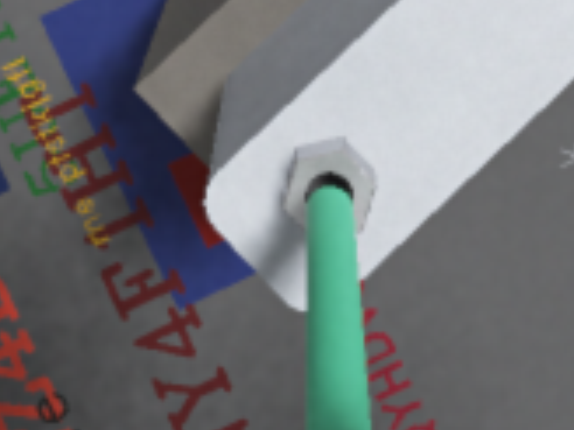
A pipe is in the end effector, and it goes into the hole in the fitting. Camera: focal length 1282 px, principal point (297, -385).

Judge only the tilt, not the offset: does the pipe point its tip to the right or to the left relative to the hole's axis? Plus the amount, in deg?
0°
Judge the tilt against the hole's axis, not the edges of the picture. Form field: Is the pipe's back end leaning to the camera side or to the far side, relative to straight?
The back end leans 2° to the far side.
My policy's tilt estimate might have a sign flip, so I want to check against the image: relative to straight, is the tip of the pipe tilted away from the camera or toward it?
The tip is tilted toward the camera.
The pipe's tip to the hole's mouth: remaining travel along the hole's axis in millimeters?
5.1 mm
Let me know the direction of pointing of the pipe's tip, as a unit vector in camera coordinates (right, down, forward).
[0.01, -0.02, 1.00]
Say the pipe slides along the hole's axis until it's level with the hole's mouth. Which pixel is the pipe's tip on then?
(328, 196)
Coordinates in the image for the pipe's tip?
(329, 210)
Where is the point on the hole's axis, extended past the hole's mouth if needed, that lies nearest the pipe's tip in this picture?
(330, 210)
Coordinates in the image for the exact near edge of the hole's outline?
(328, 172)
